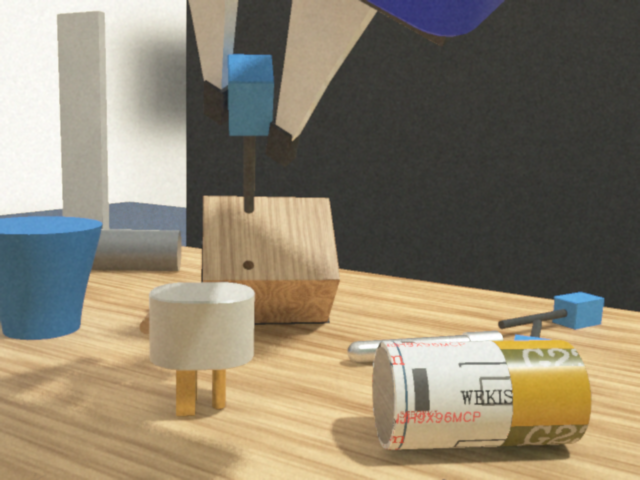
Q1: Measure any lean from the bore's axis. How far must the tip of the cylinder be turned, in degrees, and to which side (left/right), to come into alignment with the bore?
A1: 3 degrees, left

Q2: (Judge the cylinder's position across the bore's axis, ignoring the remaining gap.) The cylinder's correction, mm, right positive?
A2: 2 mm

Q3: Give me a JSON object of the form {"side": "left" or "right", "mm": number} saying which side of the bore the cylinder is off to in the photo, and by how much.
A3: {"side": "left", "mm": 2}

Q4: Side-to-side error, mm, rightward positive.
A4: -2 mm

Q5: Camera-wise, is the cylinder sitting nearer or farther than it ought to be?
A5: nearer

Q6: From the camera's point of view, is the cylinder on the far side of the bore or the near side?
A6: The near side
